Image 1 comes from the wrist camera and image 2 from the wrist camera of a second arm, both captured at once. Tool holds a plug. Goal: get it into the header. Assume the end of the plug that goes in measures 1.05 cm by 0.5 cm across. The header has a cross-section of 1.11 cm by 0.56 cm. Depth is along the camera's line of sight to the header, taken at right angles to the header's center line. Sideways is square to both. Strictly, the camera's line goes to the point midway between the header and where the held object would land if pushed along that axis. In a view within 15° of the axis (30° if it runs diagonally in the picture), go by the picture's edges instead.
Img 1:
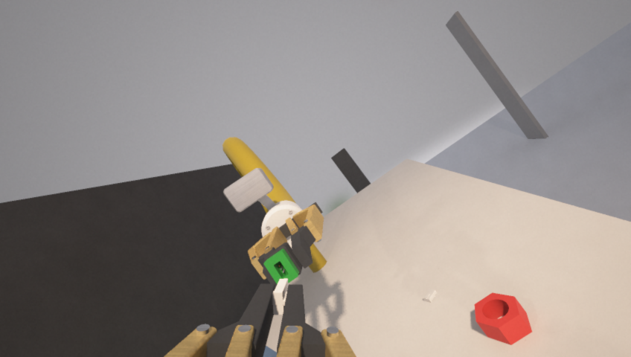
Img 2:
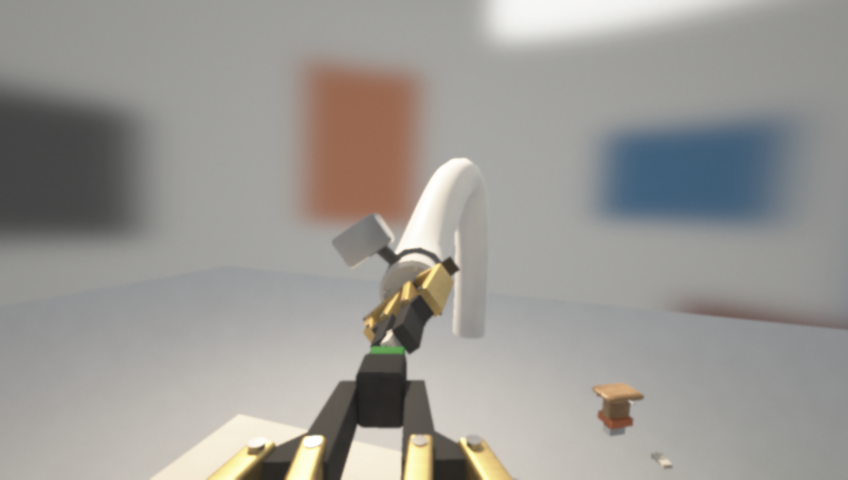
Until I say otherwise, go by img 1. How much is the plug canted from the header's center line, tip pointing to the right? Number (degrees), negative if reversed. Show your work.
Tip at [284, 287]
10 mm back along its center line: [280, 296]
If it were straight, that would be at [281, 293]
The difference has a component of 0.0 px to the left
At about 1.81 px/mm, that's 0.0 / 1.81 = 0.0 mm
Its back end leans asin(0.0 / 10) = 0° that way
Answer: 0
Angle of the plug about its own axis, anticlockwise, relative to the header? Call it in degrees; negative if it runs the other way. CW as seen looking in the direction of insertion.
-31
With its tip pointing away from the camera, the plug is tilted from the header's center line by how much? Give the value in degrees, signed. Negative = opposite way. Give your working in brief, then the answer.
If it were straight, the plug would be seen about 21° from end-on
It's seen about 29° from end-on
Its back end leans 29 - 21 = 8° further from the camera, so its tip points nearer to the camera
Answer: -8
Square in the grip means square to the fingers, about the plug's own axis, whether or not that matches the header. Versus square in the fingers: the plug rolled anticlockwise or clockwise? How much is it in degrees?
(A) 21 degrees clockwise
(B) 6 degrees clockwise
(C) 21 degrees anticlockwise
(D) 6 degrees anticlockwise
D
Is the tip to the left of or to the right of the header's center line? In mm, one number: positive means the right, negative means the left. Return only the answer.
6.5
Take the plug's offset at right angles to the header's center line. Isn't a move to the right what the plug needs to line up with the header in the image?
No
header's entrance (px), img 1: [281, 269]
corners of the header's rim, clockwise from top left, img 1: [273, 265], [279, 260], [288, 274], [282, 278]
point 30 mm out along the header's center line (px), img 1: [273, 285]
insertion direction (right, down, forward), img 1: [0.01, 0.06, 1.00]
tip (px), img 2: [388, 350]
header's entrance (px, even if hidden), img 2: [388, 368]
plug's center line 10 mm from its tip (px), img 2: [392, 343]
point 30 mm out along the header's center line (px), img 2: [396, 339]
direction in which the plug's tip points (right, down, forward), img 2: [-0.15, 0.09, -0.98]
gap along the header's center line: 26.9 mm
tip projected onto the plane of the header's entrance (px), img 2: [380, 378]
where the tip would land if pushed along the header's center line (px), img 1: [289, 272]
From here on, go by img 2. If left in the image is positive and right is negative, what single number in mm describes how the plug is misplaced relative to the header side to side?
+2.3 mm
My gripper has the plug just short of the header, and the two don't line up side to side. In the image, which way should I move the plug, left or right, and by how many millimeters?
Right, 2.3 mm
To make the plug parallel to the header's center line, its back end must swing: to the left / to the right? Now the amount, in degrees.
8 degrees left
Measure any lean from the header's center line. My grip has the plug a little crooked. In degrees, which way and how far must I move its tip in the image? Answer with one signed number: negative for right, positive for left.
-8°
